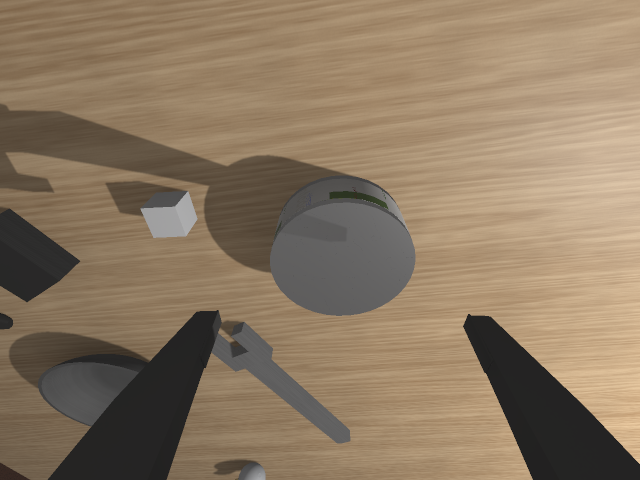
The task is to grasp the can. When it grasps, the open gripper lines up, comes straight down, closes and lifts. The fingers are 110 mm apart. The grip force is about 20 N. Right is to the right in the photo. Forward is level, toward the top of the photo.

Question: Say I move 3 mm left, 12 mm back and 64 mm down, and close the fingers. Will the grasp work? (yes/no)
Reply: yes

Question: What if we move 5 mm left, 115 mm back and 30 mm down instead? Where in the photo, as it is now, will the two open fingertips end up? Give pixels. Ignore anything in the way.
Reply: (253, 389) and (401, 392)

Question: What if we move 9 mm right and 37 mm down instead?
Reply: (256, 264) and (457, 267)

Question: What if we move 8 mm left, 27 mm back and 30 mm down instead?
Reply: (229, 306) and (418, 310)
